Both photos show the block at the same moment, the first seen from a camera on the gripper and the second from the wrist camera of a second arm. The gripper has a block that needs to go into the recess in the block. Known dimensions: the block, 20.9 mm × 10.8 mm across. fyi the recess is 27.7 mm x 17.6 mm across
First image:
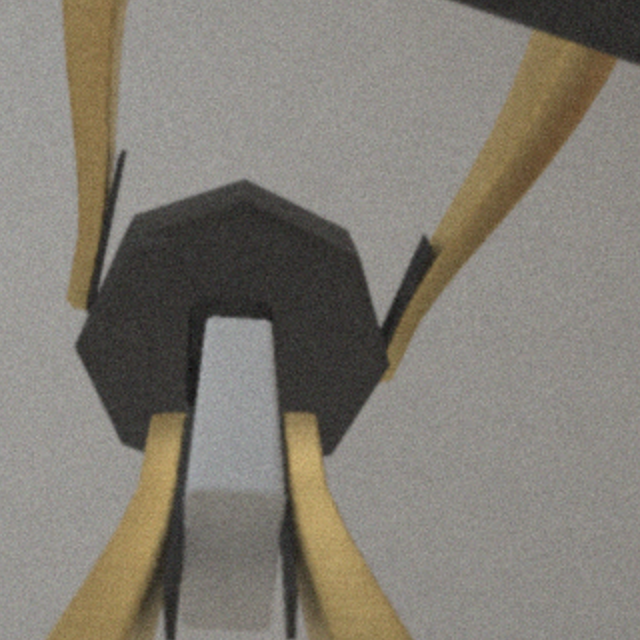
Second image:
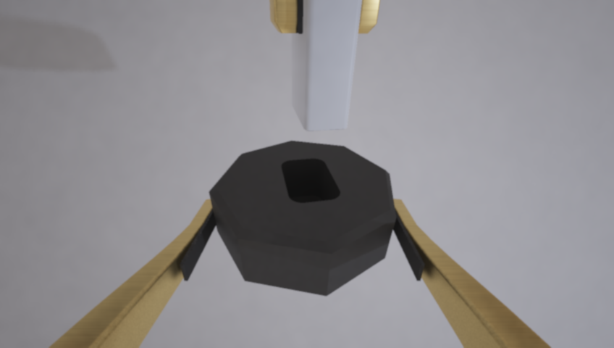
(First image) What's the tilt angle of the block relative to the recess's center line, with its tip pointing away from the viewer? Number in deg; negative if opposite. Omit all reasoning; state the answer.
0
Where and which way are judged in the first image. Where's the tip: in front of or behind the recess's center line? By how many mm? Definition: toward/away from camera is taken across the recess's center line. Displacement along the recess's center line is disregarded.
in front, 10.9 mm
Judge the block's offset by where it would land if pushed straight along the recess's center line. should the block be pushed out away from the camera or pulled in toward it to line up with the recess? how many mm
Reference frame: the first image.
pushed out away from the camera, 10.9 mm
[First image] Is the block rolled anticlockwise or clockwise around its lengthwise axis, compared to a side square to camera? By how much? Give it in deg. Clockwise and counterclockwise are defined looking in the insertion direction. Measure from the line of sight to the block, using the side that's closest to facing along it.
clockwise, 2°
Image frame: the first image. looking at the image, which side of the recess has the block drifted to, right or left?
right
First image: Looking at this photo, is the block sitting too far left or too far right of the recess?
It's sitting too far right.
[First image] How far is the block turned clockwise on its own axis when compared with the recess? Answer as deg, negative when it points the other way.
0
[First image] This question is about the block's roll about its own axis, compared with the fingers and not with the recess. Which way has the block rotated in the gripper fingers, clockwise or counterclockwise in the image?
Clockwise
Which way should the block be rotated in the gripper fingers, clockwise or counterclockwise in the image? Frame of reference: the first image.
Counterclockwise
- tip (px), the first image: (235, 374)
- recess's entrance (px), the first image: (229, 358)
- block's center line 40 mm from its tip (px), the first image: (231, 530)
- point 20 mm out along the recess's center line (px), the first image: (227, 406)
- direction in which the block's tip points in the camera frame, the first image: [-0.03, -0.43, 0.90]
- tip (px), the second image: (316, 115)
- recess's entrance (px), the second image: (308, 177)
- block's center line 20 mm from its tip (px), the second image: (320, 32)
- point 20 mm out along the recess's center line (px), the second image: (310, 125)
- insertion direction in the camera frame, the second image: [-0.03, 0.84, 0.54]
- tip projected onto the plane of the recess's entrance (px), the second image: (312, 196)
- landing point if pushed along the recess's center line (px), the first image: (236, 310)
